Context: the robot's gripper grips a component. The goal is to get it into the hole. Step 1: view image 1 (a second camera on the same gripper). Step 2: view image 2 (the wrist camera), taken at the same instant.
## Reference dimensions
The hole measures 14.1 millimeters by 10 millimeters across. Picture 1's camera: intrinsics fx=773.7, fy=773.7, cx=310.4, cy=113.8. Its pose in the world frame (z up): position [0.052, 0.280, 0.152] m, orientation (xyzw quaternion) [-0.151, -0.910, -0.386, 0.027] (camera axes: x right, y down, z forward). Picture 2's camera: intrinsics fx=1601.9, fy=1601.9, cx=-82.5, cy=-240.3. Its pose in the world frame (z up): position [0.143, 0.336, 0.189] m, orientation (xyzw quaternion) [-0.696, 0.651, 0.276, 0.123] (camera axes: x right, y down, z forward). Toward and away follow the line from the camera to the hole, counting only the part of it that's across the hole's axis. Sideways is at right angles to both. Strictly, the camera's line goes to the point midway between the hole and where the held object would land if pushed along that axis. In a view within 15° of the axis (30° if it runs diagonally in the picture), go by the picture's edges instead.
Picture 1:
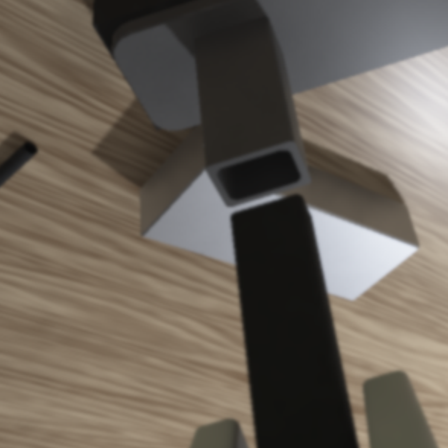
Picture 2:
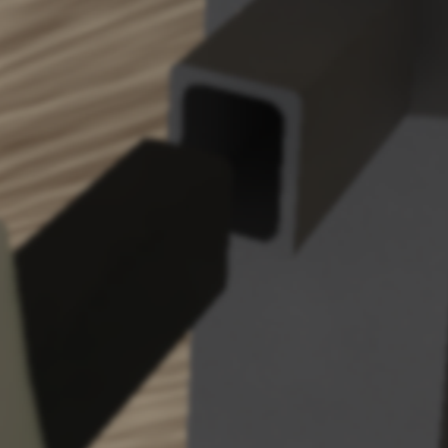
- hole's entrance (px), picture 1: (259, 175)
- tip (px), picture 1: (271, 216)
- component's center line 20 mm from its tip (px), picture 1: (287, 317)
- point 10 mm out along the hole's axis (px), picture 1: (266, 218)
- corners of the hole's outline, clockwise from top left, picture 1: (213, 170), (288, 147), (303, 180), (231, 202)
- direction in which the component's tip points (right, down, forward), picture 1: [-0.16, -0.70, 0.70]
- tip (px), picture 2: (183, 213)
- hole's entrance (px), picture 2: (230, 162)
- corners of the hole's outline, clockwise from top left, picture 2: (182, 78), (286, 104), (278, 247), (177, 217)
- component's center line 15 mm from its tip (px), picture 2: (105, 292)
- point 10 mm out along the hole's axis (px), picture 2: (185, 207)
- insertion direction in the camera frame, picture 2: [0.55, -0.19, 0.82]
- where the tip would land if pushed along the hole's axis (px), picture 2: (225, 170)
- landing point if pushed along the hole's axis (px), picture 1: (264, 175)

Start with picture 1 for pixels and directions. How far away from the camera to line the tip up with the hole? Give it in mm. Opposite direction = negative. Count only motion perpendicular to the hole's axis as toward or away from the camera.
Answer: -0.2

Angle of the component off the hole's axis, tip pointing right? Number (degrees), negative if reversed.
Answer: 0

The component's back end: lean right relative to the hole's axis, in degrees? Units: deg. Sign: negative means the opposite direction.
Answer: 0
